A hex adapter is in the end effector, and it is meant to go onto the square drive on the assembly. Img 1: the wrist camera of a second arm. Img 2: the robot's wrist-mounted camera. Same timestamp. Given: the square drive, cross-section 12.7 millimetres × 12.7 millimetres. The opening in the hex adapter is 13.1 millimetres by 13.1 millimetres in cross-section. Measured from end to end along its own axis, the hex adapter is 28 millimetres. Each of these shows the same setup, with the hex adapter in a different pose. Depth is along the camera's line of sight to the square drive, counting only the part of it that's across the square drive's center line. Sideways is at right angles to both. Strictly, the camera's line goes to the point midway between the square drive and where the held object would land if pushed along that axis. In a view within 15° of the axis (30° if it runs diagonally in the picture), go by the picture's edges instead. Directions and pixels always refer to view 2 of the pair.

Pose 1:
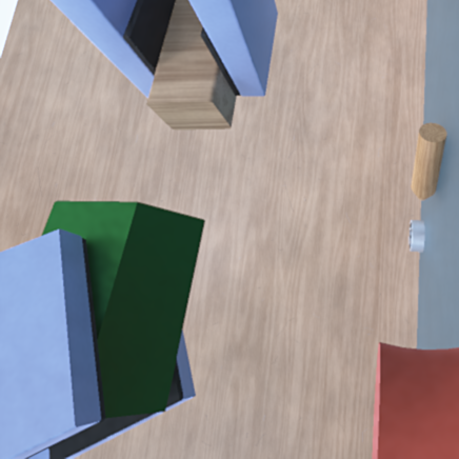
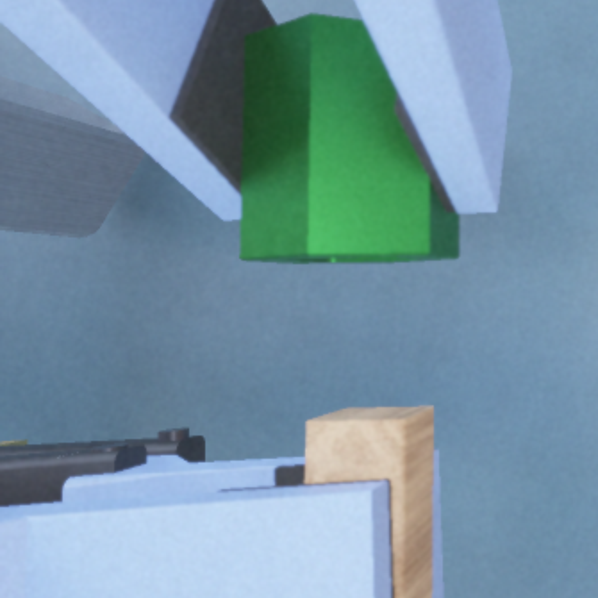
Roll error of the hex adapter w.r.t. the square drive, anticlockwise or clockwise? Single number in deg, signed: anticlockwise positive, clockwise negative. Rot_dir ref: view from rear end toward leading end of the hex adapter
0
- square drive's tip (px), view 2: [373, 413]

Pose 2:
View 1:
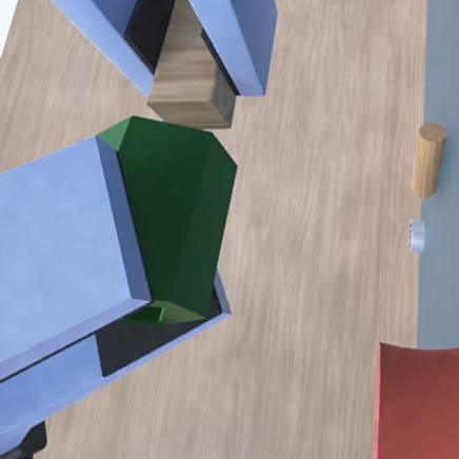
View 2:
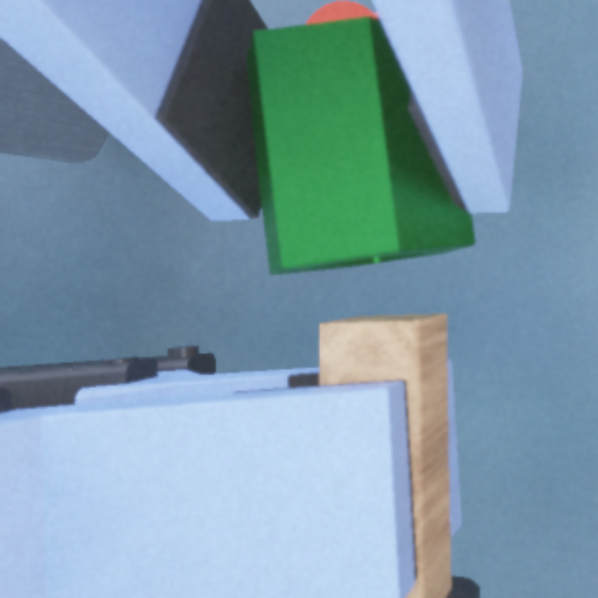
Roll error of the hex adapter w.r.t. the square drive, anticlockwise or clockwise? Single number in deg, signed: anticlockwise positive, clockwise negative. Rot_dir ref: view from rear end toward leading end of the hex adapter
-27
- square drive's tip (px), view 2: [386, 318]

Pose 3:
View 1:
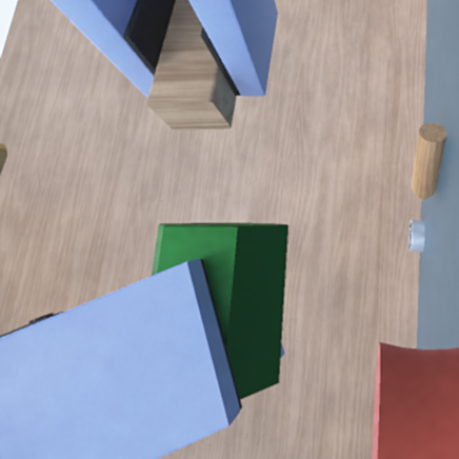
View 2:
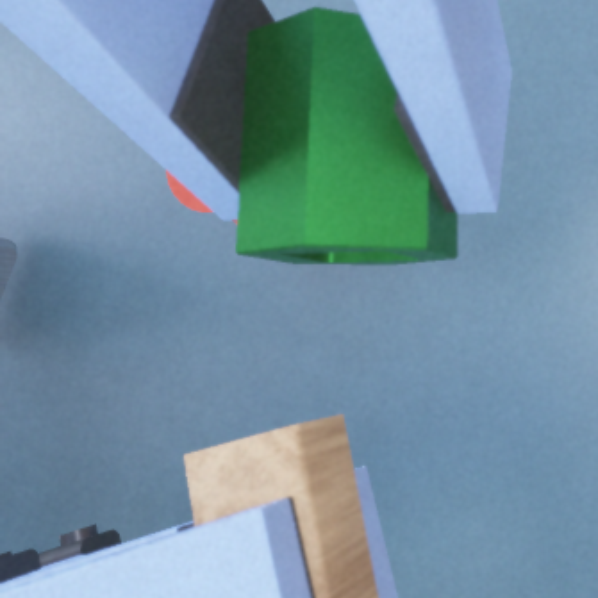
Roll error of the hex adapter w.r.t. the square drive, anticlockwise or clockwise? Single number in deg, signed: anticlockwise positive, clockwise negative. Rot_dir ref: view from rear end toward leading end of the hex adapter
0
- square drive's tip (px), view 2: [268, 433]

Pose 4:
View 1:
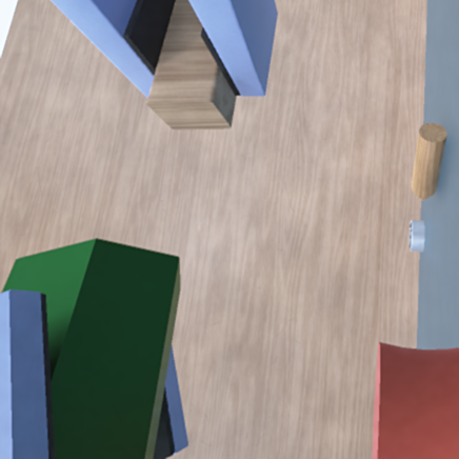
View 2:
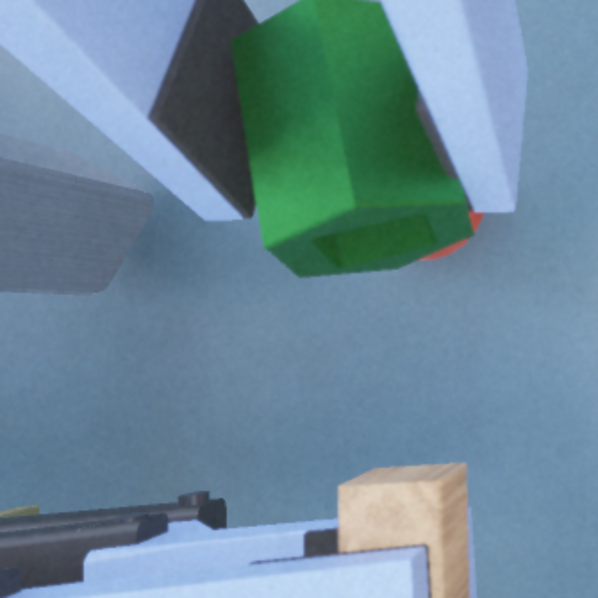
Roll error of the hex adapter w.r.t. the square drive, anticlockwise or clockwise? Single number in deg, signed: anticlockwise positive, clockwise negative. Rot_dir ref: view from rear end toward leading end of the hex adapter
+11
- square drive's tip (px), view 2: [406, 474]
